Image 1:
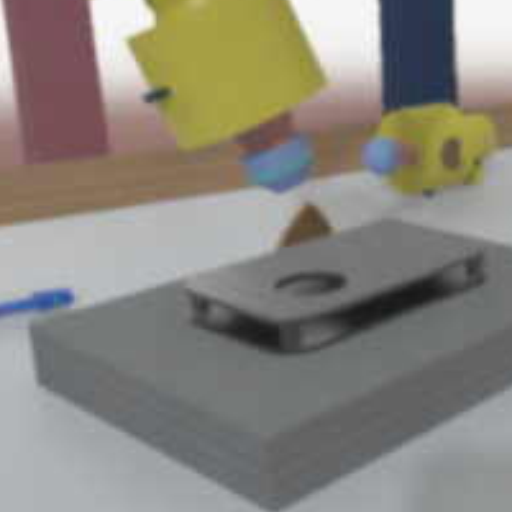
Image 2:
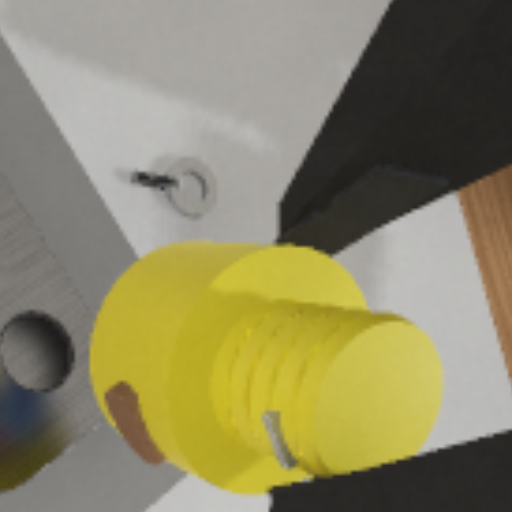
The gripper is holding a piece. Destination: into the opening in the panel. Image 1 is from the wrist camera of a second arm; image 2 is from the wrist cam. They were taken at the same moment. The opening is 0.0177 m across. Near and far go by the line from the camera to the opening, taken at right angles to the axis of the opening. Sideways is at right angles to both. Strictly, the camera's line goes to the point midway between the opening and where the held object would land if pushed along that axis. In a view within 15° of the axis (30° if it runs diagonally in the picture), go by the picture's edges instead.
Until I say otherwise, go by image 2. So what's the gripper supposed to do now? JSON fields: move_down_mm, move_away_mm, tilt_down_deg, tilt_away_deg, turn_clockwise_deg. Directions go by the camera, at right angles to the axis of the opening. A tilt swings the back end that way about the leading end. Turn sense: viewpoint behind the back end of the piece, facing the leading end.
{"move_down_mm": -7.9, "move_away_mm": -6.8, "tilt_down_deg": -18, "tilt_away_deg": 12, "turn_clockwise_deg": 0}
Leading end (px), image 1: x=291, y=185
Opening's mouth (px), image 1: x=311, y=283
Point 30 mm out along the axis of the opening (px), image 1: x=303, y=174
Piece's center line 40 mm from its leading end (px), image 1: x=217, y=36
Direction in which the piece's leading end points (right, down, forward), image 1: [0.37, 0.87, 0.32]
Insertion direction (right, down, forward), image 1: [0.02, 0.96, 0.27]
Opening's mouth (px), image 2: x=37, y=351
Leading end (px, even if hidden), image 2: x=135, y=338
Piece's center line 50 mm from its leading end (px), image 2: x=283, y=378
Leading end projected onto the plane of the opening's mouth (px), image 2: x=75, y=369
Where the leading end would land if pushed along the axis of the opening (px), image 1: x=300, y=296
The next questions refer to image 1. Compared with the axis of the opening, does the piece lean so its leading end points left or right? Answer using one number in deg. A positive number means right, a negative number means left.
+21
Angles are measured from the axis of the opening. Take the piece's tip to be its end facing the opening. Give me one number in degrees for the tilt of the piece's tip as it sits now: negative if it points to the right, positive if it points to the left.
-21°
